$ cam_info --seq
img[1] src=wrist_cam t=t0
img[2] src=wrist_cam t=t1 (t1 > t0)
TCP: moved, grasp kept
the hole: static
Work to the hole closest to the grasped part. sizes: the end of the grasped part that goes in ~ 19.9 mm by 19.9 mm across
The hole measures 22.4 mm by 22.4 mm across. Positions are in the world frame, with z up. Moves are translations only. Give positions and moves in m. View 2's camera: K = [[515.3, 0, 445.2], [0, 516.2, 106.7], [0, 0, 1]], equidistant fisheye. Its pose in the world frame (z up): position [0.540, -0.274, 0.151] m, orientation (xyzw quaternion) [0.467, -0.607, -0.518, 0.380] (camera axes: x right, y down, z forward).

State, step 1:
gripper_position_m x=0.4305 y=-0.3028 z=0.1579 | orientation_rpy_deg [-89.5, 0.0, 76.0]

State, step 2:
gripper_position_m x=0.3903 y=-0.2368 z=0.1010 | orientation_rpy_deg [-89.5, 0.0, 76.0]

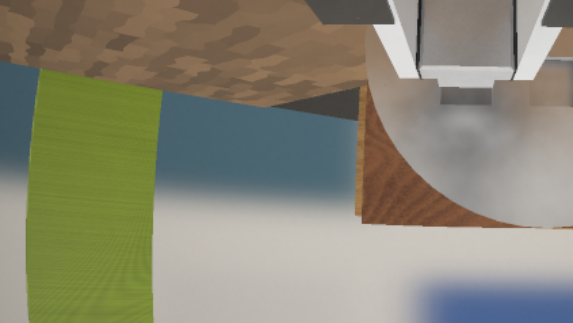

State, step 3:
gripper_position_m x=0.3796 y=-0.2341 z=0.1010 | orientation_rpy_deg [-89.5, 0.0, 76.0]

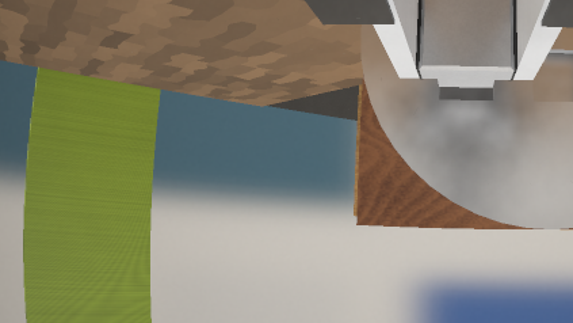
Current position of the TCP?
x=0.3796 y=-0.2341 z=0.1010
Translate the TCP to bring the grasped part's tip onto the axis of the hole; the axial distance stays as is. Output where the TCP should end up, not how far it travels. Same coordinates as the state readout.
x=0.3795 y=-0.2344 z=0.1009
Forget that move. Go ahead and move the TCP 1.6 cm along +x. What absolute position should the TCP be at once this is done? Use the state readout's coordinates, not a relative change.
x=0.3956 y=-0.2341 z=0.1010
